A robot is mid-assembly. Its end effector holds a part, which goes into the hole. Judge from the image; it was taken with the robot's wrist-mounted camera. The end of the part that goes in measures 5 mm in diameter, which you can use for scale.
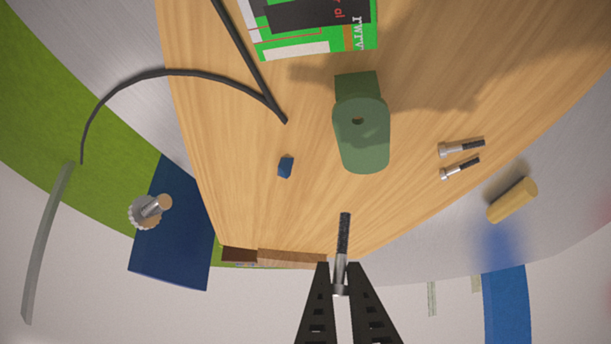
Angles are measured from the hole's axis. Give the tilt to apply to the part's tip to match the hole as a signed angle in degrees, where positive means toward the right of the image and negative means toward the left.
-6°

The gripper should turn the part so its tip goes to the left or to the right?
So the tip goes to the left.

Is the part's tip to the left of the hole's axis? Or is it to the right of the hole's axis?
Left

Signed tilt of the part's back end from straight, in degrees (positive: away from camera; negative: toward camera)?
+6°

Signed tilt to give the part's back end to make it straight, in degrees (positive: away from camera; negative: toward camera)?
-6°

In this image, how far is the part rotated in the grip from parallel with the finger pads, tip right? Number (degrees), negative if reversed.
7

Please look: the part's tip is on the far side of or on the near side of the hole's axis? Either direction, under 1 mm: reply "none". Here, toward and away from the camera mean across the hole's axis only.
Far side

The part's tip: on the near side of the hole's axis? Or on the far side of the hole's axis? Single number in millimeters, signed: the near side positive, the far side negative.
-10.8
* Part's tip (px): [345, 213]
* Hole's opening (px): [357, 120]
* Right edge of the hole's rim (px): [364, 120]
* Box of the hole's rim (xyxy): [351, 116, 364, 124]
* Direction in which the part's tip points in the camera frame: [0.14, -0.91, 0.40]
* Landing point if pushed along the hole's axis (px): [343, 136]
